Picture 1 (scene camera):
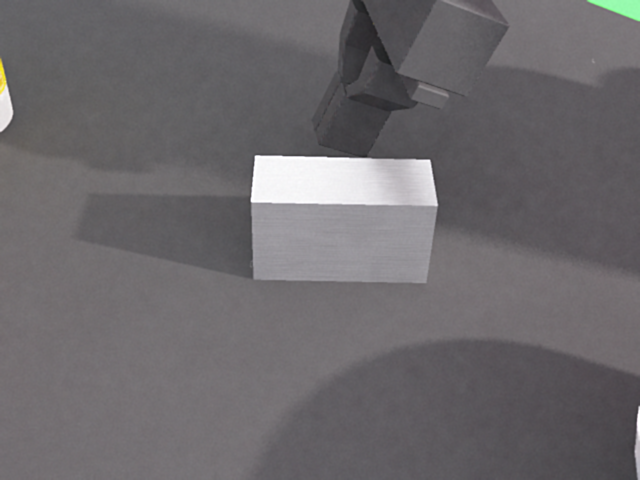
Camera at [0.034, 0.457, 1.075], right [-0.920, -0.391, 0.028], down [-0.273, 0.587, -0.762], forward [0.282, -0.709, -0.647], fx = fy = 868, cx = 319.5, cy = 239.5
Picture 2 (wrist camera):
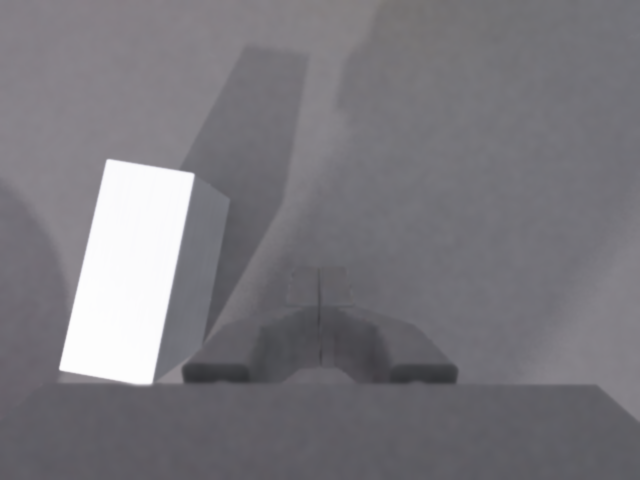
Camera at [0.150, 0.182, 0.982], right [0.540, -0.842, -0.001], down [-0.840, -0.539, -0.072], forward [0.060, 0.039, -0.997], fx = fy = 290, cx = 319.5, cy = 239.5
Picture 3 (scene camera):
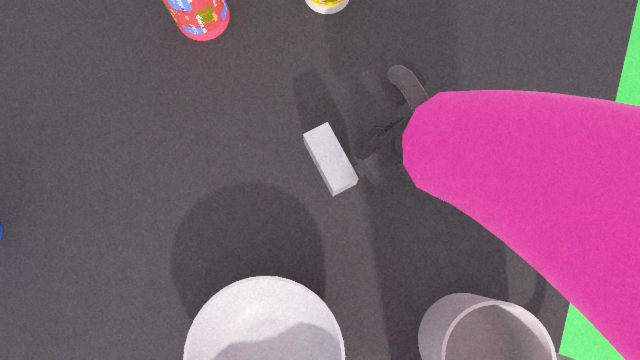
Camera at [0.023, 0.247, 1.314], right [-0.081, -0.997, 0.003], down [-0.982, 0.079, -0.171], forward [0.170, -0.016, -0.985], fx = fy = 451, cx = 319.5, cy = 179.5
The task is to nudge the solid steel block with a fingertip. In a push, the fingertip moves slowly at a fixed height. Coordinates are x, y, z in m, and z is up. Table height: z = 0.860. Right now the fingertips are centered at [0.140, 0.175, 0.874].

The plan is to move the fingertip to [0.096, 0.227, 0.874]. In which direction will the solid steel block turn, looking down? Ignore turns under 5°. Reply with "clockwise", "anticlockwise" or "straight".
clockwise

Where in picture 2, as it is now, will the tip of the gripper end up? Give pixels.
[136, 318]

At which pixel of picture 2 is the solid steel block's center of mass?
[161, 267]

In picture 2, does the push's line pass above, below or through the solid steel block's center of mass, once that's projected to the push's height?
Below it
